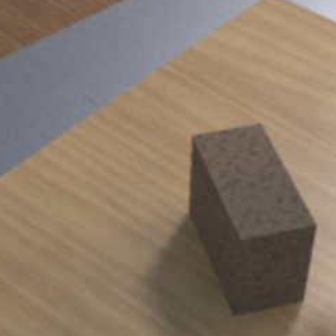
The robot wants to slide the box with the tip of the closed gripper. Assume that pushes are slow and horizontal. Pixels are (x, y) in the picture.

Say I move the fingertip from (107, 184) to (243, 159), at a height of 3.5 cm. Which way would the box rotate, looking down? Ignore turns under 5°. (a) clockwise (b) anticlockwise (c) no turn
a
